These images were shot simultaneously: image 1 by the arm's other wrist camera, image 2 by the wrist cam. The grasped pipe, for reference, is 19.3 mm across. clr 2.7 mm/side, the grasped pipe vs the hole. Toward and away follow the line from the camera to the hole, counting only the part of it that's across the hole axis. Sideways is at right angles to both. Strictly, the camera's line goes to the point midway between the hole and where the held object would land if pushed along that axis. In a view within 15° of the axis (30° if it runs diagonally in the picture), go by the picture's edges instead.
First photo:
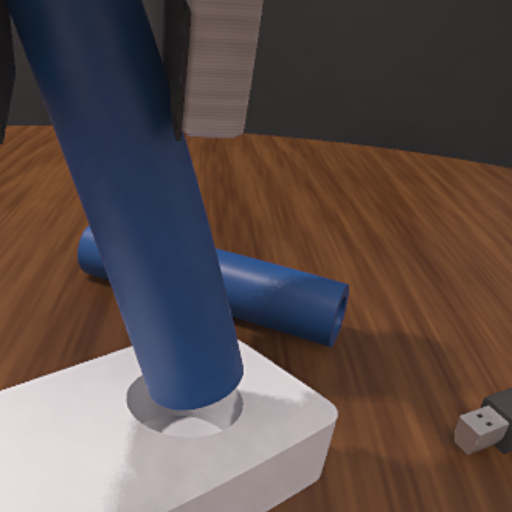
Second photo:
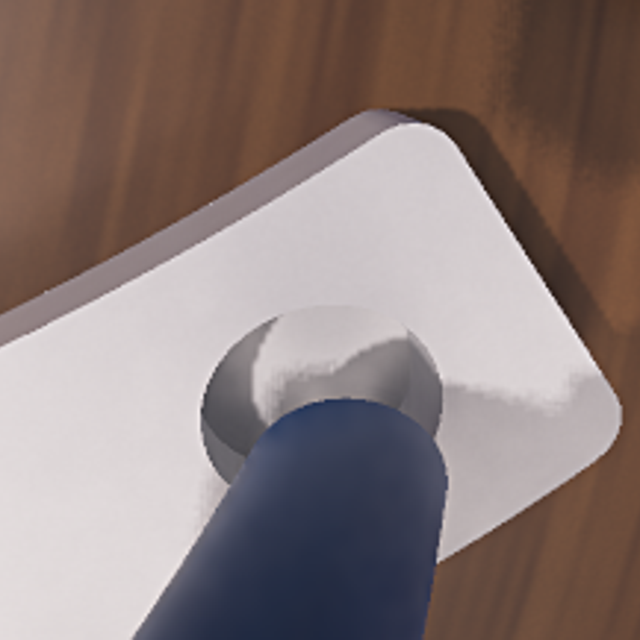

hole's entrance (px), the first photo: (184, 399)
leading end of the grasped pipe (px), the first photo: (195, 376)
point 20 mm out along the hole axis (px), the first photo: (191, 314)
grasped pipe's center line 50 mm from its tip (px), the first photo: (119, 129)
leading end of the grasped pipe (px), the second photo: (345, 485)
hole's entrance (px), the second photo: (323, 413)
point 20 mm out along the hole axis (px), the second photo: (359, 487)
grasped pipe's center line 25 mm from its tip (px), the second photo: (298, 609)
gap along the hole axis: 8.9 mm
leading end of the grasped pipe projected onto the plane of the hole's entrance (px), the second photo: (330, 453)
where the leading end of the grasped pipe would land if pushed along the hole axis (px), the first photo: (191, 412)
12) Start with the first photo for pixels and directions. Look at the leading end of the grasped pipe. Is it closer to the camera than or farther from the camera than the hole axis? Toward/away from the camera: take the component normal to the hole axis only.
closer
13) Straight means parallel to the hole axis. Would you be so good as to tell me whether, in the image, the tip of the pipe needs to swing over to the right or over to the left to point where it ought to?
It needs to swing 17° over to the left.
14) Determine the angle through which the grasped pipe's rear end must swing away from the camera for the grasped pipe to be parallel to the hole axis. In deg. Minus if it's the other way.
4
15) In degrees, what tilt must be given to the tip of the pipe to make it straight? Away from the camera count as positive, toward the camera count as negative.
-4°
